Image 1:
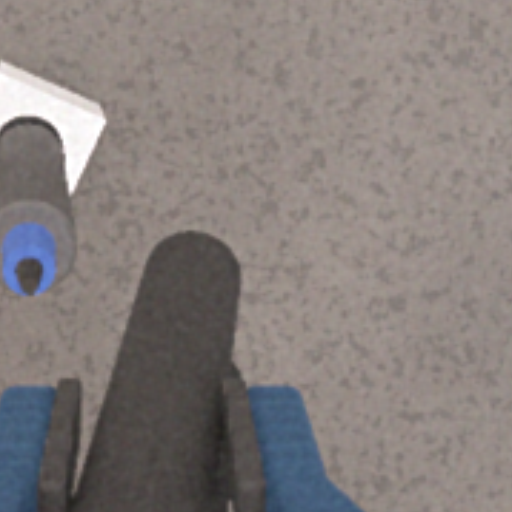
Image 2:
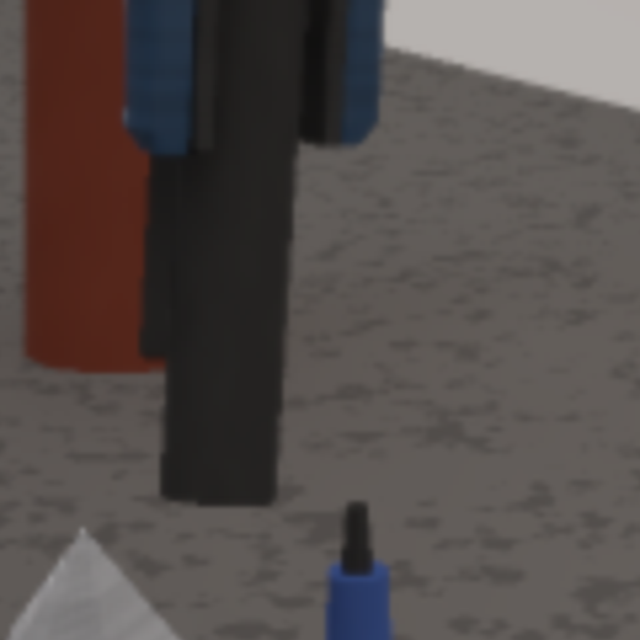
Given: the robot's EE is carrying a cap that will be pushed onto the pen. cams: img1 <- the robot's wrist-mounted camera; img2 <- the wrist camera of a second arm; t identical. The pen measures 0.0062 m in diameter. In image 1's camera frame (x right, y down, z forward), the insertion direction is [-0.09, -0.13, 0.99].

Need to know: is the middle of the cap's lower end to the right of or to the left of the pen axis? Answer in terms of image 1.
Right
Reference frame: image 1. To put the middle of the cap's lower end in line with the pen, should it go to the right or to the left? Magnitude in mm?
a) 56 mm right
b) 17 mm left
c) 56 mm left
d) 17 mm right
b
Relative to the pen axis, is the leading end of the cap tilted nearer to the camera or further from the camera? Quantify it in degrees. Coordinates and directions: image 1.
Nearer, 4 deg
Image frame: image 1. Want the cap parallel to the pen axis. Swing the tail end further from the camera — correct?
No
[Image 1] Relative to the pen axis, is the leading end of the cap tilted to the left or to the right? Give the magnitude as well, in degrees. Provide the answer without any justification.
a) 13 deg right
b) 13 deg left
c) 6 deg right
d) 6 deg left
a
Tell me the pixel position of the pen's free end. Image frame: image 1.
[29, 286]
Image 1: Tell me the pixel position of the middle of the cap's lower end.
[192, 275]
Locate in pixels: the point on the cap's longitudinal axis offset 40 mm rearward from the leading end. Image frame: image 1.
[148, 485]
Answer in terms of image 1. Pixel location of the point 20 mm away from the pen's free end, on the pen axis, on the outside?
[30, 348]
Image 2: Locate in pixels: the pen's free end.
[356, 505]
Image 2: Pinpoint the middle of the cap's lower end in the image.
[217, 499]
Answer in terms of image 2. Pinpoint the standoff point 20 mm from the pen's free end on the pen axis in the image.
[352, 289]
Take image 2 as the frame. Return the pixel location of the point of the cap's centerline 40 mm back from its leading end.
[245, 17]
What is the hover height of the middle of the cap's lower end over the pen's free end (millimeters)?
5 mm
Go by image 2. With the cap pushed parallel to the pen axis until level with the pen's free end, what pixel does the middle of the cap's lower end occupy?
[219, 555]
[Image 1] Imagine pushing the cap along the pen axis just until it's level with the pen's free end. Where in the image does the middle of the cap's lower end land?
[186, 262]
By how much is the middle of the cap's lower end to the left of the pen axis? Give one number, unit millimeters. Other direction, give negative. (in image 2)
12
